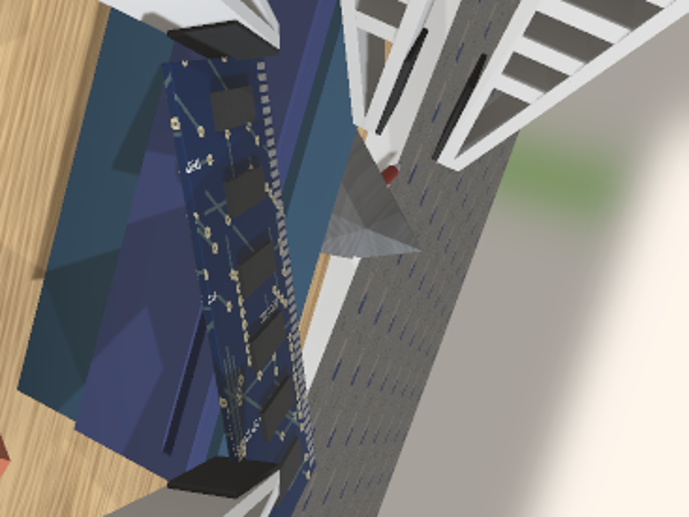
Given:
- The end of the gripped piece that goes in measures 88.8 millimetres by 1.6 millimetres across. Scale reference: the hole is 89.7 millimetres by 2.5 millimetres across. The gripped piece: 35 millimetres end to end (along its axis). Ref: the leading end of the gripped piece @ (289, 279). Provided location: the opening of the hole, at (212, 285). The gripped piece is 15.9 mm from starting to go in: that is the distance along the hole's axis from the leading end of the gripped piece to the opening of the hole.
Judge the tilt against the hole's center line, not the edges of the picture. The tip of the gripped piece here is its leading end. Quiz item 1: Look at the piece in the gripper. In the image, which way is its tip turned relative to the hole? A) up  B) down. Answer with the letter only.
A
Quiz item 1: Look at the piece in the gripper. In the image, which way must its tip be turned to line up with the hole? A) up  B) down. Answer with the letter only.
B
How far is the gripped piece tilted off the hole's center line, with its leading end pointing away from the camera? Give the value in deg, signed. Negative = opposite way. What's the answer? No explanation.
4
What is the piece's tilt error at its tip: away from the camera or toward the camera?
The tip is off by 4° away from the camera.
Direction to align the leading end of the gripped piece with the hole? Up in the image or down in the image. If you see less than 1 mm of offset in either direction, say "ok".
ok
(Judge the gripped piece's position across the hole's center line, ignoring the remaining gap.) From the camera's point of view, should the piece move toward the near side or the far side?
Toward the far side.
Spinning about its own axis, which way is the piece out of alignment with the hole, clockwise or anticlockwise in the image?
It's out anticlockwise.
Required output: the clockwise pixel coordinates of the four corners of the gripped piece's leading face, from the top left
(257, 67), (265, 66), (315, 456), (308, 456)
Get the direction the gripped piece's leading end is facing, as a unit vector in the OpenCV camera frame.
[0.30, -0.31, 0.90]
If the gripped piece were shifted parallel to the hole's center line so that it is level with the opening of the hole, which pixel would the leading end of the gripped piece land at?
(318, 278)
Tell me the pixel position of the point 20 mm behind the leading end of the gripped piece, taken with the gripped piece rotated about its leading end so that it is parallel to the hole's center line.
(240, 281)
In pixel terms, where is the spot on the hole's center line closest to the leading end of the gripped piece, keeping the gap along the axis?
(174, 287)
